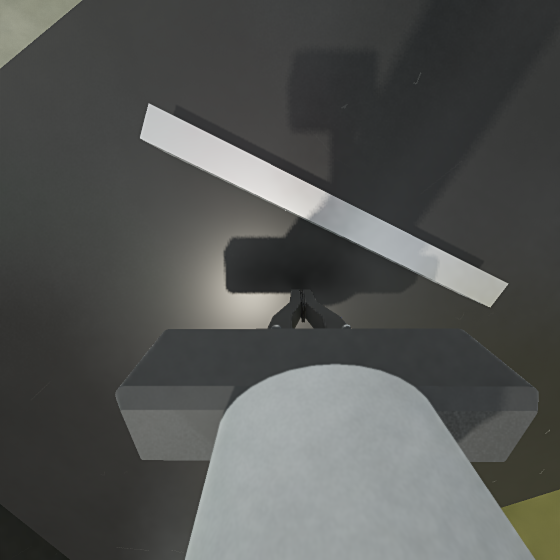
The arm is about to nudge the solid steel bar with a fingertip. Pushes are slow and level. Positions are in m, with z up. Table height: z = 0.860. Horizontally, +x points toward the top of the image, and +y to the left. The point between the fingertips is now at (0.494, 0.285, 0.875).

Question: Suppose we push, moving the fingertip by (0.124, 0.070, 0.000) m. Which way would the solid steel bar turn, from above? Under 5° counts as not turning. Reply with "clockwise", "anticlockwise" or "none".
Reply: clockwise
